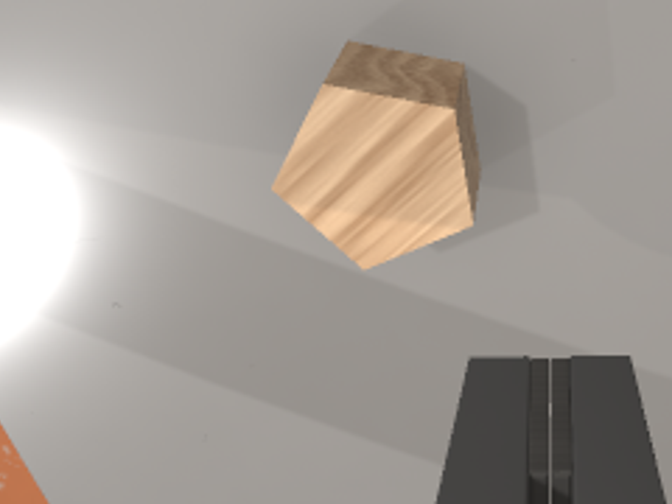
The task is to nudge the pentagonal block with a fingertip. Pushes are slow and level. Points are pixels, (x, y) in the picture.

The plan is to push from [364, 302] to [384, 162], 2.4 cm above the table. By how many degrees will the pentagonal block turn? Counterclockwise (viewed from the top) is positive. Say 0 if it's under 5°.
0
